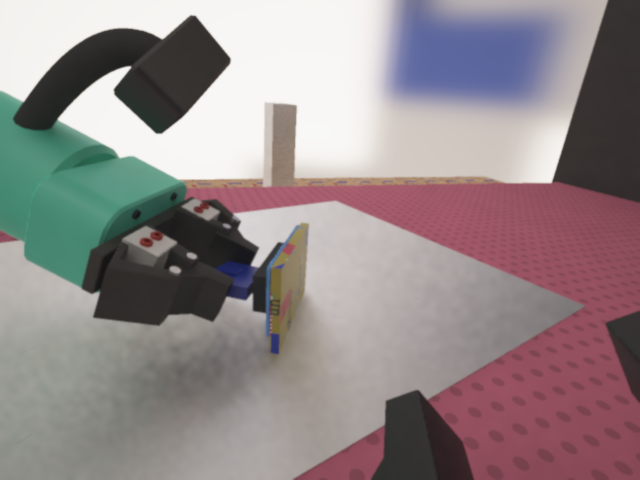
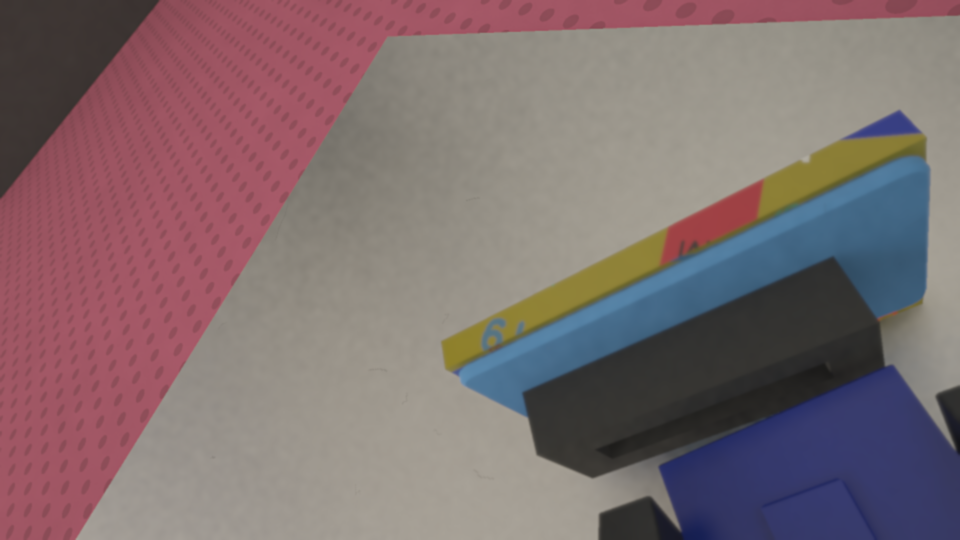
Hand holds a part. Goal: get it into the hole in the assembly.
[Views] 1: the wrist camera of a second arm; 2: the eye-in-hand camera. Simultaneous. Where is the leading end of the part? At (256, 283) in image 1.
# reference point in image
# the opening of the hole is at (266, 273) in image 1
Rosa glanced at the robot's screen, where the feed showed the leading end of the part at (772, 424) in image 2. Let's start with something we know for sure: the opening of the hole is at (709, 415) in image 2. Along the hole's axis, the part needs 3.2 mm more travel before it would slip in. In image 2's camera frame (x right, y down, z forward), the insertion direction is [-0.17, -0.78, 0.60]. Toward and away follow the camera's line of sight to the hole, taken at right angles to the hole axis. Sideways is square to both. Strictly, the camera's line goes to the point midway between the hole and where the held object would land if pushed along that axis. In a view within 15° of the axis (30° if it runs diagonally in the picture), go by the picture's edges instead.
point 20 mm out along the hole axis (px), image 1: (231, 268)
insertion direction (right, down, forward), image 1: [0.98, 0.12, -0.14]
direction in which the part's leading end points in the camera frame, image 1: [0.98, 0.18, -0.10]
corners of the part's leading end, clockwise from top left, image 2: (657, 464), (892, 362), (903, 379), (678, 473)
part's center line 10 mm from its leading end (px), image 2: (811, 498)
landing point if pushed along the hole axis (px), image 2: (761, 403)
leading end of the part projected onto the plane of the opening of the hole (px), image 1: (262, 284)
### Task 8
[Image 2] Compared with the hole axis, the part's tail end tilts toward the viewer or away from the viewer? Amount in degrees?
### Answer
4° toward
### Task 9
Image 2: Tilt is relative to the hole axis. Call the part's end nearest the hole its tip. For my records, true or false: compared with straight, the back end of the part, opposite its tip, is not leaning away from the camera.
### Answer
True
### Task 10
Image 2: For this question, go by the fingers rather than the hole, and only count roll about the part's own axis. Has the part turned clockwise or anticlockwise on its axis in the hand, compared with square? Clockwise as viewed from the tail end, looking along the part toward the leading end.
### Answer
anticlockwise
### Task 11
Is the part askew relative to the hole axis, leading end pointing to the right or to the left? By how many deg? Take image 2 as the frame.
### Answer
1° left
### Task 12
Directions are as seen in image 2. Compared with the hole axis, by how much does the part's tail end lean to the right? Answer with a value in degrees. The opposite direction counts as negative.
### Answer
1
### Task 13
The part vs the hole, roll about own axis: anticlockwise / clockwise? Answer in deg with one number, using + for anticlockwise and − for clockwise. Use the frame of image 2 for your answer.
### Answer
8
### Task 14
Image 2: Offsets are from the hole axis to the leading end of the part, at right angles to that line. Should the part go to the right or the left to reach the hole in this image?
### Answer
The left
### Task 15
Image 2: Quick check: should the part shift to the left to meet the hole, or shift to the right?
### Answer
It should shift to the left.
